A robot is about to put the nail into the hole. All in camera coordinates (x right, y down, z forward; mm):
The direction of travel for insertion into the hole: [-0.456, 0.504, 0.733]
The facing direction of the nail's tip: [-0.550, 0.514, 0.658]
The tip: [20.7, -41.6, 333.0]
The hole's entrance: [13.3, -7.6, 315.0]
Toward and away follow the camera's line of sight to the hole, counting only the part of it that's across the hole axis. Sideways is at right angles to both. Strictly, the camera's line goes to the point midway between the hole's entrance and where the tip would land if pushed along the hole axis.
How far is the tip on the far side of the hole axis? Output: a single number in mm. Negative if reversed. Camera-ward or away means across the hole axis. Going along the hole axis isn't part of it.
34.6
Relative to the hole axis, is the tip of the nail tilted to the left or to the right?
left
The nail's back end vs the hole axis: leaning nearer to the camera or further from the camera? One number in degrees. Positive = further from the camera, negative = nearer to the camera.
6
